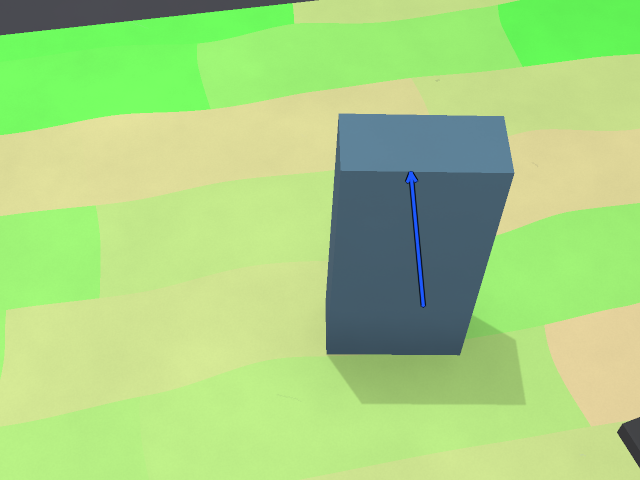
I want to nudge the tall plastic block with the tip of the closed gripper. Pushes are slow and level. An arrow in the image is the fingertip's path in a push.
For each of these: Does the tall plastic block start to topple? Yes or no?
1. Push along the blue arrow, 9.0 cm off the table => Yes
